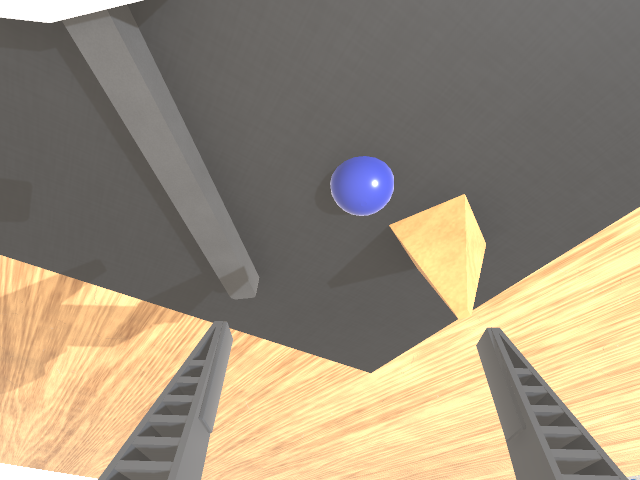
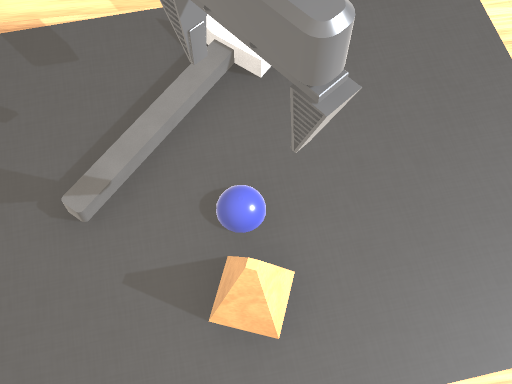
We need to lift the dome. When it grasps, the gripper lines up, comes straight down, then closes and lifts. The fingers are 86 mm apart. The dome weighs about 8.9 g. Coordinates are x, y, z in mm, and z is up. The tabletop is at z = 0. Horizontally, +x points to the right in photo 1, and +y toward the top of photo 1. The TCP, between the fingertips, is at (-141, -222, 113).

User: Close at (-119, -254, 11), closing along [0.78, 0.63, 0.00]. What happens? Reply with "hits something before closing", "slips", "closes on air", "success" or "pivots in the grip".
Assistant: slips
